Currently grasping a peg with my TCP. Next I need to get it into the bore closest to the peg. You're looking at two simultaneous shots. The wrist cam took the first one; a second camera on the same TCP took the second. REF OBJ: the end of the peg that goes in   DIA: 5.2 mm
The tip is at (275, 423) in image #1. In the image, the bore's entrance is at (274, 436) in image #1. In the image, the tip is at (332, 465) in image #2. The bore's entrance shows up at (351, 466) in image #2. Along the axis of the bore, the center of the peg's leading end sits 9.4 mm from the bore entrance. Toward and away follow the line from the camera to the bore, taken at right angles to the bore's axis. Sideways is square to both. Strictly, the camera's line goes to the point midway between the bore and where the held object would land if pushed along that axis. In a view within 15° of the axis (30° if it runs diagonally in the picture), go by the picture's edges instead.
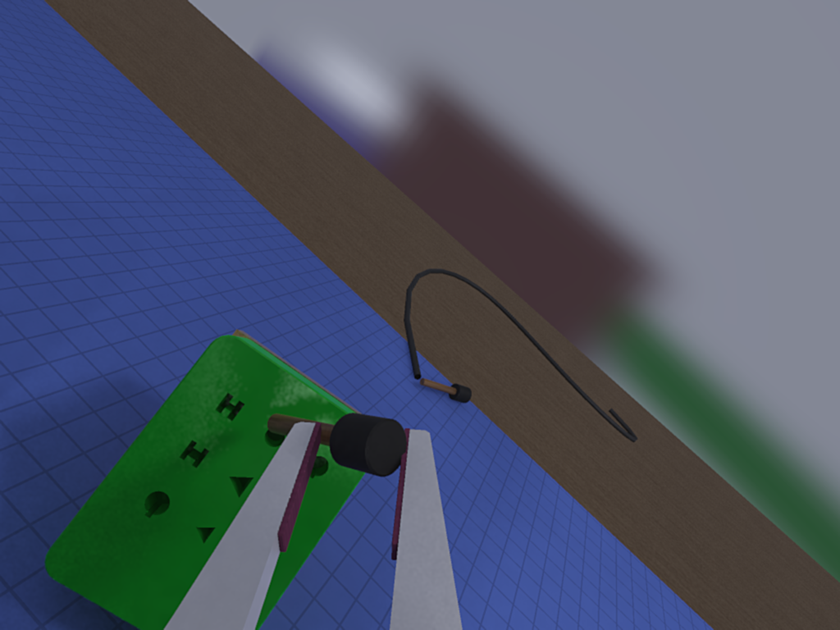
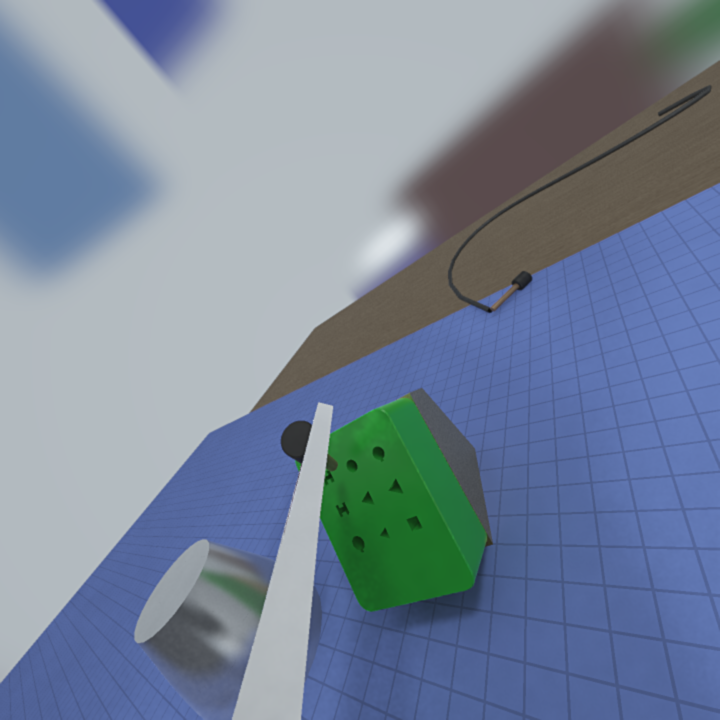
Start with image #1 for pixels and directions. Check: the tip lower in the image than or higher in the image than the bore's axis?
Higher

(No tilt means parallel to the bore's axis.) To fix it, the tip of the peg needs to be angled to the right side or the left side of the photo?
It needs to be angled to the right side.

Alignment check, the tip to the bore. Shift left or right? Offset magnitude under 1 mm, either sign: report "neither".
neither

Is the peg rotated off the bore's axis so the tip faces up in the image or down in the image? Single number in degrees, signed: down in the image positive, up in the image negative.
-1

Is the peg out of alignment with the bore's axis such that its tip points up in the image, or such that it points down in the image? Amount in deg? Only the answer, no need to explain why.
Up, 1 degree
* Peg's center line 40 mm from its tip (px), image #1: (374, 444)
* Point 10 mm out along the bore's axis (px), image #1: (273, 443)
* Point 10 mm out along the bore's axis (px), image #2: (340, 473)
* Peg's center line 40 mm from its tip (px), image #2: (302, 441)
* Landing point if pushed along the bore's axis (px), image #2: (343, 458)
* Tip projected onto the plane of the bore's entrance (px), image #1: (277, 418)

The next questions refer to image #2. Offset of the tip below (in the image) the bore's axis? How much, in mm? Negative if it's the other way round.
-5

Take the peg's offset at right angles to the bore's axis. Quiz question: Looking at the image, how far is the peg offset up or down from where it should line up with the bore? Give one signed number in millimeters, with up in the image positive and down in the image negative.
+5 mm

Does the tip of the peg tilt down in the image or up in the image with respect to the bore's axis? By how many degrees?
Down, 16 degrees

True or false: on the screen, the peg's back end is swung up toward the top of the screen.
True
